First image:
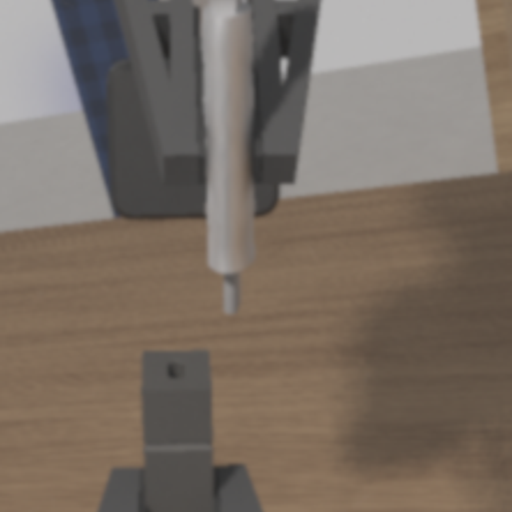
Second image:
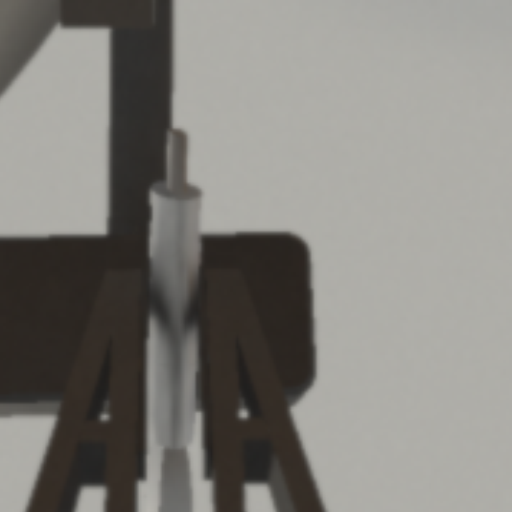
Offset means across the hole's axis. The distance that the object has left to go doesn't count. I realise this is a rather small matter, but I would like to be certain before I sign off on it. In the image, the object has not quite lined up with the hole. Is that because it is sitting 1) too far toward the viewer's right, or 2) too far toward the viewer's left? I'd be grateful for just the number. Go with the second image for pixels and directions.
1
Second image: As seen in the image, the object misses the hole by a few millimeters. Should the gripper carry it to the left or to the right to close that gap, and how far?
To the left, 6.6 mm
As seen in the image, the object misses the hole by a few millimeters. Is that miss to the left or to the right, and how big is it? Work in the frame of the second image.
To the right, 6.6 mm
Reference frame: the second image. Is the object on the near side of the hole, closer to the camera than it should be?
No
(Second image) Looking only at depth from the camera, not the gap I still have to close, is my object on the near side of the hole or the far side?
It's on the far side.
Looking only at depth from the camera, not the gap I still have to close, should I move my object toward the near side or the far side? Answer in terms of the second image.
Toward the near side.
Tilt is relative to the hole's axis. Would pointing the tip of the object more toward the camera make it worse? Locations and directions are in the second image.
Yes
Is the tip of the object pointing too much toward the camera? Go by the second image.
Yes
